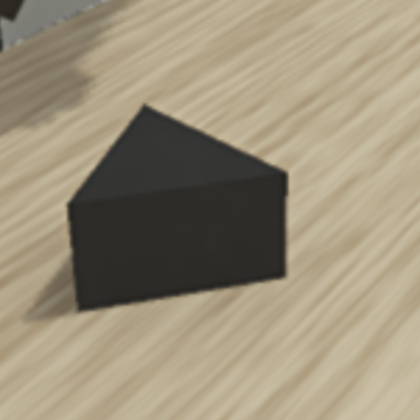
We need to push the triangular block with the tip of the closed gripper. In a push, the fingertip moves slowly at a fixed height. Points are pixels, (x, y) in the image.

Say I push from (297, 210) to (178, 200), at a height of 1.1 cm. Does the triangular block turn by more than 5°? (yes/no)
yes
